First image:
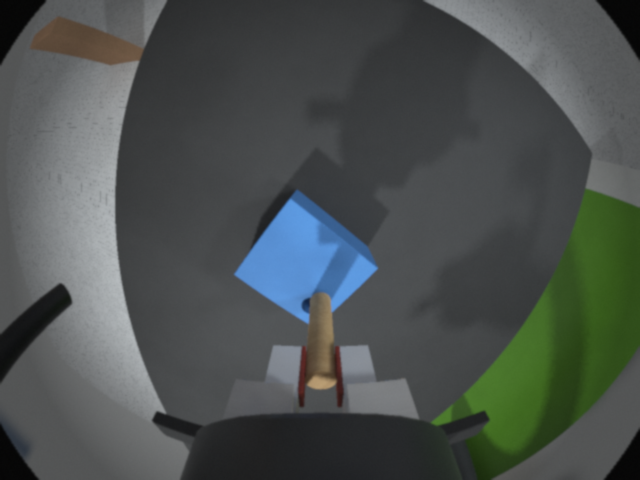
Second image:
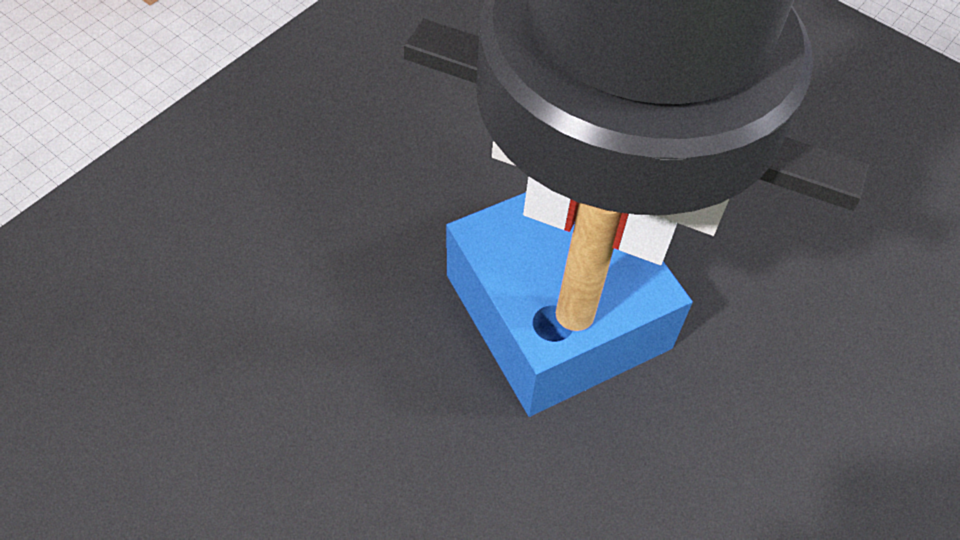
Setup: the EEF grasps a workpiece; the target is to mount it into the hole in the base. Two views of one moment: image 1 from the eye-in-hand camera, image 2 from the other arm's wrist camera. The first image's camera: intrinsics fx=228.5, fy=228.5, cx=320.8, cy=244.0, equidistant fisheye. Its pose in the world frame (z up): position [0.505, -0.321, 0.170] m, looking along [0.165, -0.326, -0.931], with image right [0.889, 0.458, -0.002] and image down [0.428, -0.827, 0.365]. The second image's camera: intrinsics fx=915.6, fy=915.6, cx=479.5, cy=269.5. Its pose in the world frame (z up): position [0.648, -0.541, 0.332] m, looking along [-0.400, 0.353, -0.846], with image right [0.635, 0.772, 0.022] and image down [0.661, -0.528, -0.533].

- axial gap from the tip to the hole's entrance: 1.9 mm
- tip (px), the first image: (320, 301)
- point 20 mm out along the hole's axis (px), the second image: (558, 295)
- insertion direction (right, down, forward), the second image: [-0.02, 0.53, 0.85]
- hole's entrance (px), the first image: (311, 306)
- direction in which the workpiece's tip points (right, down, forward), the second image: [-0.05, 0.57, 0.82]
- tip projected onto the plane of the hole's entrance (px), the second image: (574, 316)
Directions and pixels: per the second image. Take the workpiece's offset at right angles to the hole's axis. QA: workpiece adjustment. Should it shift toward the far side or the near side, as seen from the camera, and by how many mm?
Near side, 4.6 mm
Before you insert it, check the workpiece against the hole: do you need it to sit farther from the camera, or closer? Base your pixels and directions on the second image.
Closer
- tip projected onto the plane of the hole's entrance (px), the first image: (320, 299)
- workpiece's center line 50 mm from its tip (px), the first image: (320, 352)
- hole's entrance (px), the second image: (553, 323)
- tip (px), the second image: (575, 314)
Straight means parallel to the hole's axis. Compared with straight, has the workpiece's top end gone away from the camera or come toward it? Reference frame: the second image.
Away
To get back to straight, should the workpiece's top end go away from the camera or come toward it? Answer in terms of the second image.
Toward
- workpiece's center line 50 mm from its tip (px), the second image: (595, 231)
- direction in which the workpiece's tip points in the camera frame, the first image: [0.00, -0.32, 0.95]
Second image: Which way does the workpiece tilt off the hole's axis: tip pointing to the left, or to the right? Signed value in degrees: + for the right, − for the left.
-1
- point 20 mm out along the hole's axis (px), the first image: (310, 324)
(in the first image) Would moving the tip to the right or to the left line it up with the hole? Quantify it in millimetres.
left, 5.9 mm
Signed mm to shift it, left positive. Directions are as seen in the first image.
5.9 mm
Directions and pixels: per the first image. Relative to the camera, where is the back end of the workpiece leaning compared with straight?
Toward the camera
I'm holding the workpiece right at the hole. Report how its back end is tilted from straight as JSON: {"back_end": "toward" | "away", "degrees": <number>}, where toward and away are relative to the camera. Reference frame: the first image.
{"back_end": "toward", "degrees": 3}
